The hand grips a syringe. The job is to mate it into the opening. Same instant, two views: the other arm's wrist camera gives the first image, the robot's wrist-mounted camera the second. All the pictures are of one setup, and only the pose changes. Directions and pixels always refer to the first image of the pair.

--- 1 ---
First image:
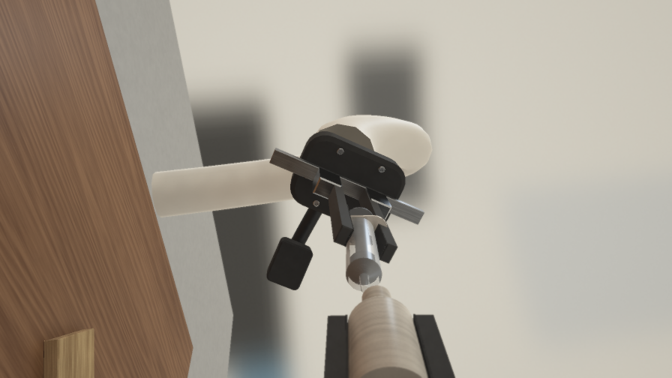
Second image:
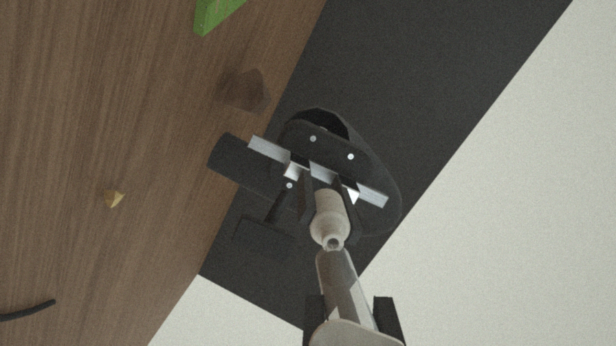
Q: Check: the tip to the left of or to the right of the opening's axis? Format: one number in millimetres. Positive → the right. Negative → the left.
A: -4.1
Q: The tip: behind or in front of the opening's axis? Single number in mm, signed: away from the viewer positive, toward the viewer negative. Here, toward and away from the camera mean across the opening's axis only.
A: +1.0
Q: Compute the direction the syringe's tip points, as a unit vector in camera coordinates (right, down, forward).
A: [-0.03, 0.22, -0.97]
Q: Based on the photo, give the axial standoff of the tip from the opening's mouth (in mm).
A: 8.2

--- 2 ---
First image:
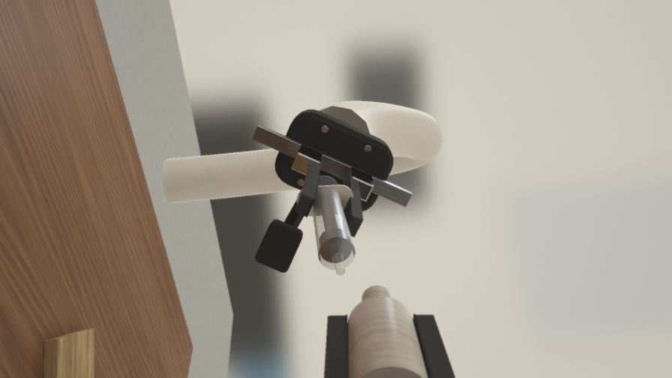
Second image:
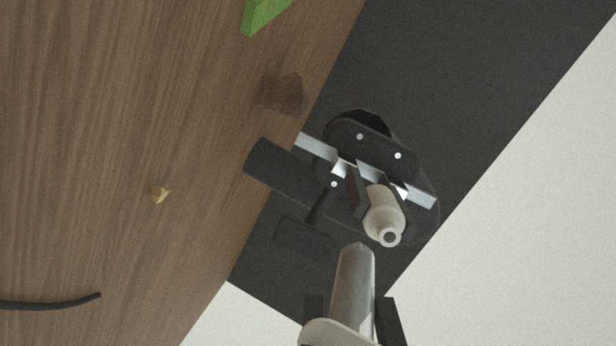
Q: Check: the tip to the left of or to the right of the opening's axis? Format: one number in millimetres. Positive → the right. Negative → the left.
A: -13.3
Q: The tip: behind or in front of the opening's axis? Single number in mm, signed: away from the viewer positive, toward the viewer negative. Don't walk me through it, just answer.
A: -9.2
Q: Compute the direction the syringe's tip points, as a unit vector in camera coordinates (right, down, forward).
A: [0.10, 0.35, -0.93]
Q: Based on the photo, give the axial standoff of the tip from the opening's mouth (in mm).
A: 5.3

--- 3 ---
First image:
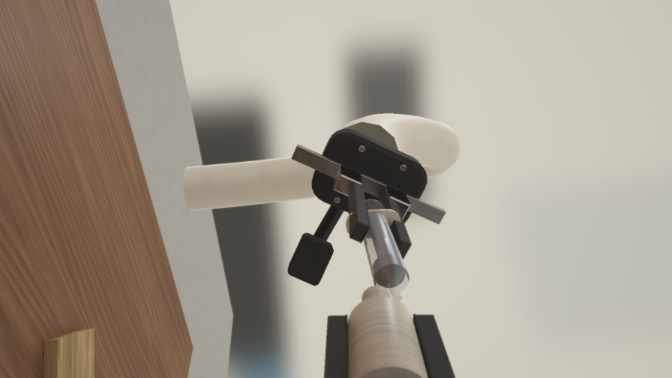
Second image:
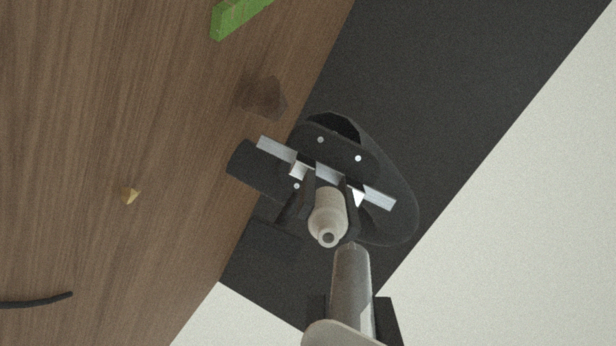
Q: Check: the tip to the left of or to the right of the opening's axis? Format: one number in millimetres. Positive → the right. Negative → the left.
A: +8.3
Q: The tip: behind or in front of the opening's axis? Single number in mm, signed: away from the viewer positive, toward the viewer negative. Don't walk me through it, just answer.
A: +8.0
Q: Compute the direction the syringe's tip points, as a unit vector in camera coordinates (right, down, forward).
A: [0.05, 0.33, -0.94]
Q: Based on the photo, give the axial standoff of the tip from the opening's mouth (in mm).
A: 9.6

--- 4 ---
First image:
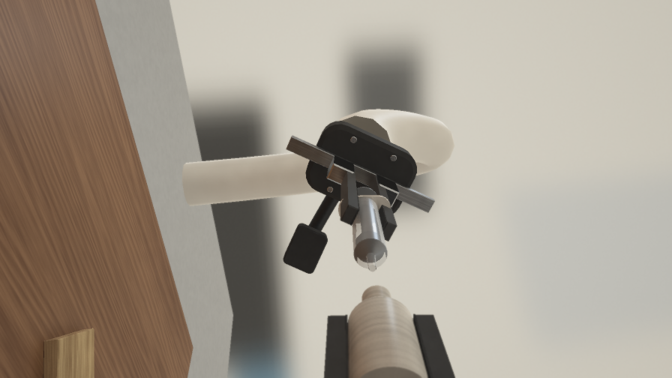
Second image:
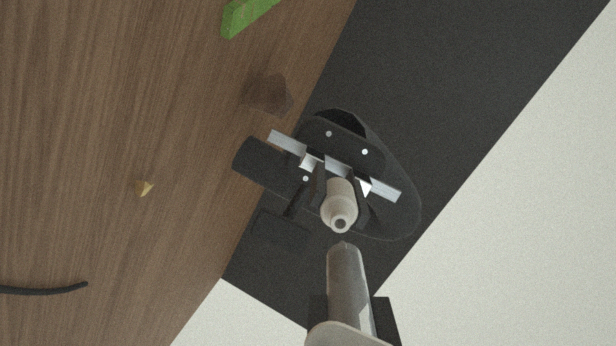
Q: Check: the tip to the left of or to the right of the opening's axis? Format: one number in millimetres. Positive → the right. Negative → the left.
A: 0.0
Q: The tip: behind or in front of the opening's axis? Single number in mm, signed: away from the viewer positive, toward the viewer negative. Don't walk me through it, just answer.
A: 0.0
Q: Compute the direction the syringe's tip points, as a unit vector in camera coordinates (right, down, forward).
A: [-0.02, 0.30, -0.96]
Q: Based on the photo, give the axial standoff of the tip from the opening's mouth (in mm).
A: 23.4
